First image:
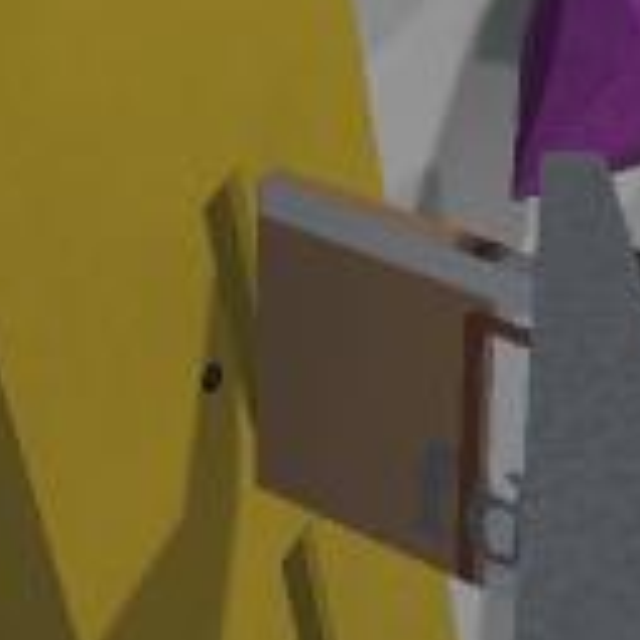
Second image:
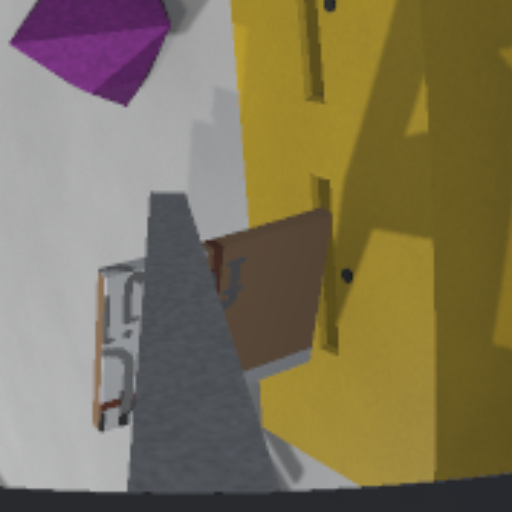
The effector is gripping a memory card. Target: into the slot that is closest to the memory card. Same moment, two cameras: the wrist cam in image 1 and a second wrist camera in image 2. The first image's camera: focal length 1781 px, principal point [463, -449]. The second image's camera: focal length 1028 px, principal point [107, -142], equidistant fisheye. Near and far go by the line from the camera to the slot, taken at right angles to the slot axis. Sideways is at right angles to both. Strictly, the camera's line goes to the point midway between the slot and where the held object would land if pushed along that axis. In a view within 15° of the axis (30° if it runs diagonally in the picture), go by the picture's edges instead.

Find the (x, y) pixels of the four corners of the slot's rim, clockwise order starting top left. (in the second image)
[313, 177], [326, 181], [335, 351], [322, 345]

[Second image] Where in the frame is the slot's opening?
[325, 266]

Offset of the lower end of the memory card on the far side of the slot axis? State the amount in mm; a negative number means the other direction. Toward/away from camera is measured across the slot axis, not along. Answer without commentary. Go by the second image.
-0.2

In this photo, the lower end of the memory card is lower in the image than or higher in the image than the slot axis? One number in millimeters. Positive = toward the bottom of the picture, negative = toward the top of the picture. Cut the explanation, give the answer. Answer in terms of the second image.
2.3

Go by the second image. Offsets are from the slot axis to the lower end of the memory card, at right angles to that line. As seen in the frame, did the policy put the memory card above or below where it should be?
Below

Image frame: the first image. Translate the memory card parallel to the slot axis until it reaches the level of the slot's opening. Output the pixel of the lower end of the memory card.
[236, 316]

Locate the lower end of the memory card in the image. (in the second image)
[317, 287]

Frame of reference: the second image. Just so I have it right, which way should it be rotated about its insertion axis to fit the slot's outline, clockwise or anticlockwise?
Anticlockwise

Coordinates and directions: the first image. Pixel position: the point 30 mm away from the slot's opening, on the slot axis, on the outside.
[632, 475]

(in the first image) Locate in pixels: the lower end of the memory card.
[263, 327]

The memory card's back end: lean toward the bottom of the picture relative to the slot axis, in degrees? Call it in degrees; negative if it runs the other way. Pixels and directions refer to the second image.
-1

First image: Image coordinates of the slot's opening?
[249, 324]

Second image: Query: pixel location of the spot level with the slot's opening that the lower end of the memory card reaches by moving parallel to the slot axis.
[331, 282]

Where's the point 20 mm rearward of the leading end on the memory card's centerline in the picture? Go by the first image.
[515, 429]

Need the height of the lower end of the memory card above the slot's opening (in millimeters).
2.4 mm

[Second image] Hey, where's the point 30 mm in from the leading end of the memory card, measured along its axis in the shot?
[113, 351]

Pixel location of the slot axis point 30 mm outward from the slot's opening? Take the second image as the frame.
[125, 330]

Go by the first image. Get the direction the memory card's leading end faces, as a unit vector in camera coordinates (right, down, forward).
[-0.87, -0.13, 0.47]

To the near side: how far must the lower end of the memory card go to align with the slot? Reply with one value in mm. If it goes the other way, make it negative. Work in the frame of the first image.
-2.3

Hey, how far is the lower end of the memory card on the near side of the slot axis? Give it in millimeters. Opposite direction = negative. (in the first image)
2.3
